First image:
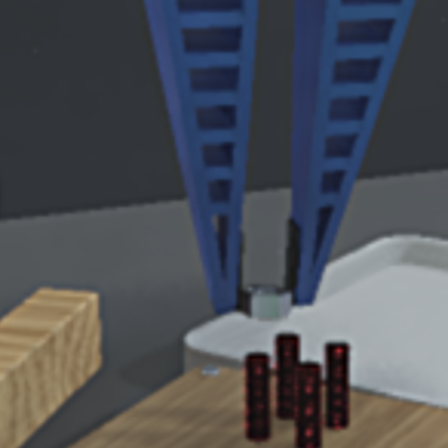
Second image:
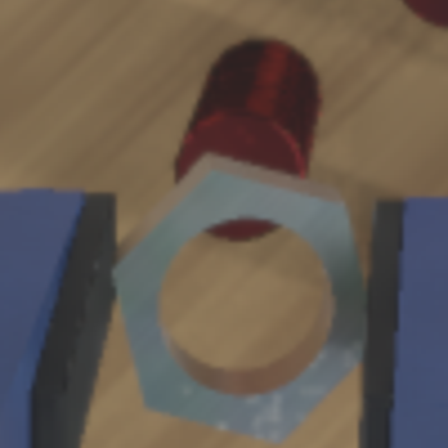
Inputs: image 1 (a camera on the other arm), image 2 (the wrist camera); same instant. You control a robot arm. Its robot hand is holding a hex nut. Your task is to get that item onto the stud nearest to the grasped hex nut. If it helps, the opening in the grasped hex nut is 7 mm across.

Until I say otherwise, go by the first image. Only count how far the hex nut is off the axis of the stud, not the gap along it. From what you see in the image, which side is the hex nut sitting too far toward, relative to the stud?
The right

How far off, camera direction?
1.9 mm too close to the camera.

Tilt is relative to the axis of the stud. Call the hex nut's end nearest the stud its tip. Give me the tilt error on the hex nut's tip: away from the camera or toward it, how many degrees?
Toward the camera, 6°

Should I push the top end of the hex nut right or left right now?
Left
